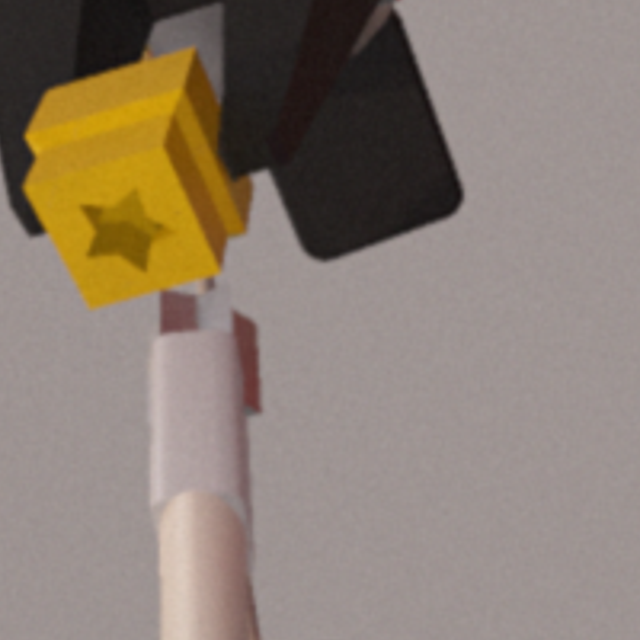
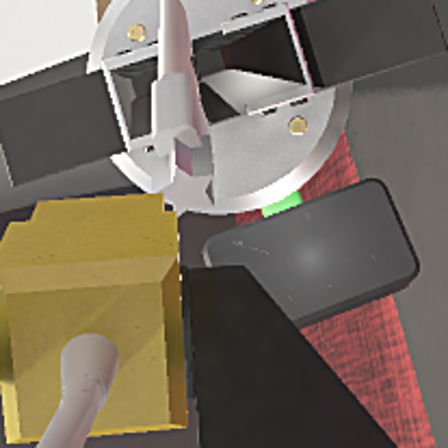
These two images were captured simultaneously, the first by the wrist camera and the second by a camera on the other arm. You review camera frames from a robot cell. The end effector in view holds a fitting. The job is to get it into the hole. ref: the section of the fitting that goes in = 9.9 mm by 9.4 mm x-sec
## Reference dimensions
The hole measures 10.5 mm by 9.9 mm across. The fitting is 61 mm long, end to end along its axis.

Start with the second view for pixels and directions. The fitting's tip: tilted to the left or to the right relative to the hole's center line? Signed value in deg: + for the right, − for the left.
2

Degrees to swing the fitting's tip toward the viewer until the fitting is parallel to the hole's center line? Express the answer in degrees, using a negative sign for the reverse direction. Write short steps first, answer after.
Tip at (186, 191)
50 mm back along its center line: (176, 38)
If it were straight, that would be at (179, 108)
The difference has a component of 72.6 px toward the viewer
At about 4.85 px/mm, that's 72.6 / 4.85 = 15.0 mm
Its back end leans asin(15.0 / 50) = 17° that way, so its tip points away from the viewer
Answer: 17

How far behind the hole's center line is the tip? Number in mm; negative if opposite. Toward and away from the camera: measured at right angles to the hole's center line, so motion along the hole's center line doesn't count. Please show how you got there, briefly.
The second view: tip at (186, 191), hole at (105, 257)
The first view: tip at (200, 314), hole at (124, 231)
Let g be the gap along the axis, d the offset away from the second view's camera, and s the offset to the right in the second view
s ≈ 10.6 mm
In the second view it looks 10.8 mm out along the axis: 0.41 g - 0.91 d + 0.11 s = 10.8
In the first view it looks 8.6 mm across the axis (right is positive): -0.7 d + 0.72 s = 8.6
Solving: g = 20.4 mm, d = -1.4 mm
Answer: -1.4

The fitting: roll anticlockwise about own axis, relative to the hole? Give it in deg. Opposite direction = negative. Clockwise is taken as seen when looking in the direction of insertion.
-16
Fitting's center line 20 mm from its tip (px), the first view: (203, 503)
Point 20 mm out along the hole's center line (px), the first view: (90, 338)
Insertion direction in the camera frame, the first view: [-0.05, -0.56, 0.83]
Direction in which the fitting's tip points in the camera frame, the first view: [-0.13, -0.77, 0.63]
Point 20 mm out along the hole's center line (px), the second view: (114, 200)
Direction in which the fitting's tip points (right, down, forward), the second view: [0.10, 0.48, -0.87]
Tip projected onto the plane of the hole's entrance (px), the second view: (191, 247)
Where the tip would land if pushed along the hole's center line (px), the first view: (221, 207)

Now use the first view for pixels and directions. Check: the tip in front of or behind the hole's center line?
In front

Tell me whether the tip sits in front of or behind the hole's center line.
In front

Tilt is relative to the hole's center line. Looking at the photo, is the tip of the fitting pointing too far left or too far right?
It's pointing too far left.

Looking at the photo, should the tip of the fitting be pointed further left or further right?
It should be pointed further right.
